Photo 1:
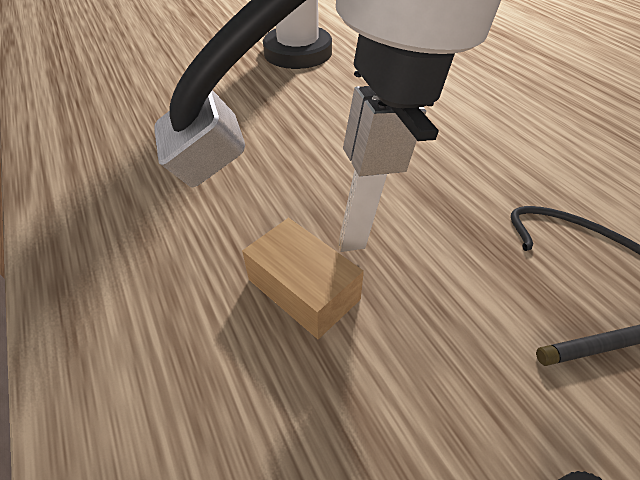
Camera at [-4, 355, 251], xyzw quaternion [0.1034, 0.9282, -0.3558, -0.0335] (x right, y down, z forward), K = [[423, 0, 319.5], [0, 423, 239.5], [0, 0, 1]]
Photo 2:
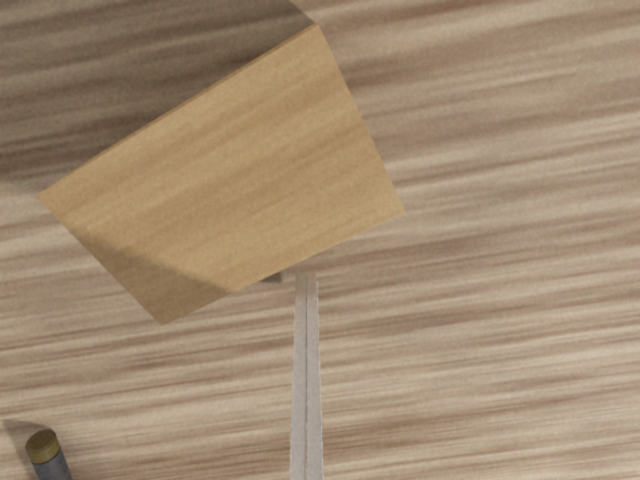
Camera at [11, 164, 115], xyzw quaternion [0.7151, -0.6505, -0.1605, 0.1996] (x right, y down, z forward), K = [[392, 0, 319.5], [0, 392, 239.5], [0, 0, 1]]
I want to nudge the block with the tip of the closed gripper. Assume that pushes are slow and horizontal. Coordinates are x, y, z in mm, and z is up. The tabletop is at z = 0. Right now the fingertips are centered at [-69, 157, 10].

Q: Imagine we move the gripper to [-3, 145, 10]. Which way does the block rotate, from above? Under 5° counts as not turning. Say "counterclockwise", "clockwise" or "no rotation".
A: counterclockwise

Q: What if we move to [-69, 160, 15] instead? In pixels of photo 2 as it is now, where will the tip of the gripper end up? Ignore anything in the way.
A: [297, 302]
